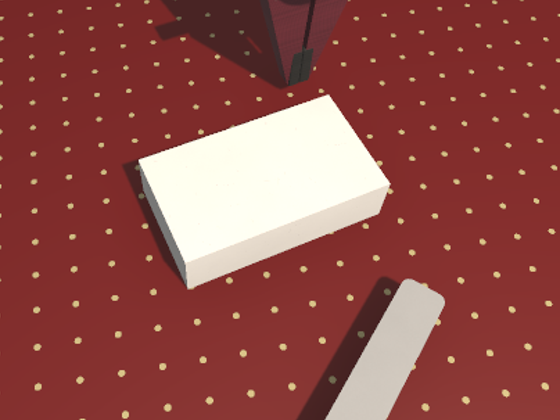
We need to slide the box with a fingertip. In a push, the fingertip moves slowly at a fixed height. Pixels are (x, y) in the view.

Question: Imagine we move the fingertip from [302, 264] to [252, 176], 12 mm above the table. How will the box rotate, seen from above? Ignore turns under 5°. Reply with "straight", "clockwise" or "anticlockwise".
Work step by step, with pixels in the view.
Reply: In the view, it goes mostly up.
The center of mass is at [261, 187].
The push's line passes through the center of mass.
Pushing up, through the center of mass, slides it with almost no turn.
Answer: straight
